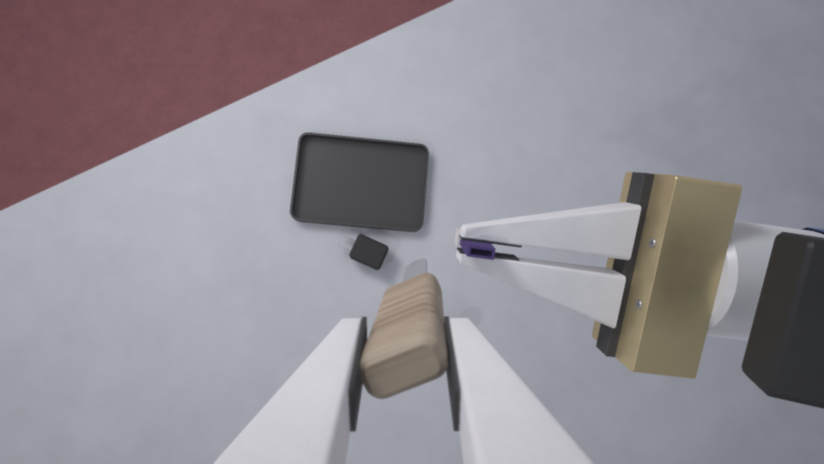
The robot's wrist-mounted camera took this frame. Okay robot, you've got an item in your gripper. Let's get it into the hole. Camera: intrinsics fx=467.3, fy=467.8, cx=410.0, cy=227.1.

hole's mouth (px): [481, 252]
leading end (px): [417, 261]
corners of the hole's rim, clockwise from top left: [471, 247], [492, 250], [491, 257], [470, 254]
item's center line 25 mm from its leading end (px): [415, 273]
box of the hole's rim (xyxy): [470, 247, 492, 257]
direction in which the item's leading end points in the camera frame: [0.04, -0.14, 0.99]
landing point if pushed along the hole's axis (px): [416, 257]
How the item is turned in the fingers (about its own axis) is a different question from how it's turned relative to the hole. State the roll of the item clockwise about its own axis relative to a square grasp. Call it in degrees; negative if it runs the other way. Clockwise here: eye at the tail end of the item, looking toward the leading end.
-24
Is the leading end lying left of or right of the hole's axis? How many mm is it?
33.7 mm left
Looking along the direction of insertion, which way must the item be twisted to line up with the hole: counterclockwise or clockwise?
clockwise
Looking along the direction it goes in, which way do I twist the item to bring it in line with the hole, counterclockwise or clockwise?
Twist it 32° clockwise.
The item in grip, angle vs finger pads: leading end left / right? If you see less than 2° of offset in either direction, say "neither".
right
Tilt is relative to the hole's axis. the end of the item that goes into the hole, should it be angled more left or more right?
left
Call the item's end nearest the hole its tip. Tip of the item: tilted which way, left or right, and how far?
3° to the right
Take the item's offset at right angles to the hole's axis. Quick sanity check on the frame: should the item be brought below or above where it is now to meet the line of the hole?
Above
